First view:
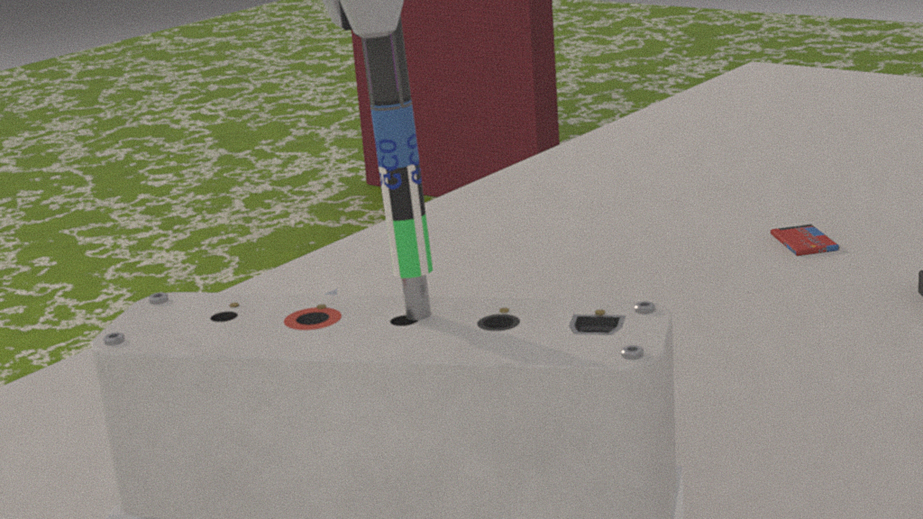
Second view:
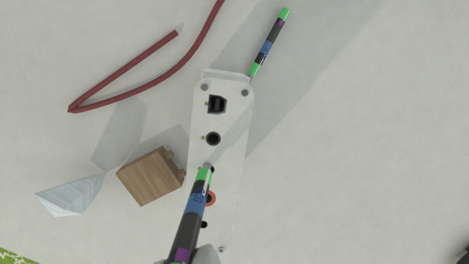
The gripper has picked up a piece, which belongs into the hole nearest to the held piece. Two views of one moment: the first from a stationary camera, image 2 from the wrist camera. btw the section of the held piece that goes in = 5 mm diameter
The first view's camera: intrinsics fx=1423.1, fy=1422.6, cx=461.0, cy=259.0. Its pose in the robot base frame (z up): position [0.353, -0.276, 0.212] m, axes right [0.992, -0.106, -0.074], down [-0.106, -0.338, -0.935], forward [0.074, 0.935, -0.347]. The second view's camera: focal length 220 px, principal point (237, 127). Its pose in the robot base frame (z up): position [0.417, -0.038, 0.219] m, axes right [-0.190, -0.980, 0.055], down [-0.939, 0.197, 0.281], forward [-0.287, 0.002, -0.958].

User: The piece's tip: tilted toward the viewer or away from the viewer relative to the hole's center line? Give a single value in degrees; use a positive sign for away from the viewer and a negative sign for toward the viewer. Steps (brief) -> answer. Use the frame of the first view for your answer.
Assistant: If it were straight, the piece would be seen about 68° from end-on
It's seen about 72° from end-on
Its rear end leans 72 - 68 = 4° away from the viewer, so its tip points toward the viewer
So: -4
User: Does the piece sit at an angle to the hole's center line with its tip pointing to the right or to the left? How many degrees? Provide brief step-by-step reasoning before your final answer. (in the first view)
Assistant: Tip at (419, 316)
50 mm back along its center line: (385, 64)
If it were straight, that would be at (396, 66)
The difference has a component of 10.0 px to the left
At about 5.38 px/mm, that's 10.0 / 5.38 = 1.9 mm
Its rear end leans asin(1.9 / 50) = 2° that way, so its tip points to the right
So: Right, 2°
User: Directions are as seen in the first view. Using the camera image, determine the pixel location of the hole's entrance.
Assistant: (404, 320)
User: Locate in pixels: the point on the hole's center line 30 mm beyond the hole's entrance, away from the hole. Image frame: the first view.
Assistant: (390, 174)
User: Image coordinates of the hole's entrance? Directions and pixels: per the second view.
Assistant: (209, 169)
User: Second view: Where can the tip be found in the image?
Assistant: (207, 165)
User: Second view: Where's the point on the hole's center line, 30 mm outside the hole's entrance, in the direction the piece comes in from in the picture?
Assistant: (205, 201)
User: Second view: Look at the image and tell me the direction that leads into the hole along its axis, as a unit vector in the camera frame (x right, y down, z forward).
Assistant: [-0.05, -0.28, 0.96]
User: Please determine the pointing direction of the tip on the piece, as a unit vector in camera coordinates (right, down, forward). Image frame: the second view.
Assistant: [0.01, -0.33, 0.94]
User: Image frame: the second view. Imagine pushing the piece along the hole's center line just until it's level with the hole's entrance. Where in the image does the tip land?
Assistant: (207, 165)
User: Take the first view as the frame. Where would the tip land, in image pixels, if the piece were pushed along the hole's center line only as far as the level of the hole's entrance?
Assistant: (419, 317)
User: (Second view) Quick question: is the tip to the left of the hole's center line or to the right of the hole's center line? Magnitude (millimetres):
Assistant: Left, 1.7 mm
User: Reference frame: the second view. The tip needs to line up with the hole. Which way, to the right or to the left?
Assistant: Right
